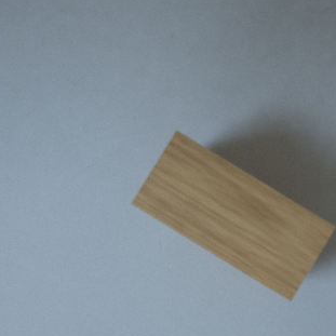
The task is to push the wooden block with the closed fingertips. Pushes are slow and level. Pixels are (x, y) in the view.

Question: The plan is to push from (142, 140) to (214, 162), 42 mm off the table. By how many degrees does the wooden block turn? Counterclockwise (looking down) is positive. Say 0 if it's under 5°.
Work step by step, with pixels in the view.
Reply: In the view, it goes mostly right.
The center of mass is at (233, 217).
The push's line passes above the center of mass.
Pushing right, above the center of mass, turns it clockwise.
Answer: -19
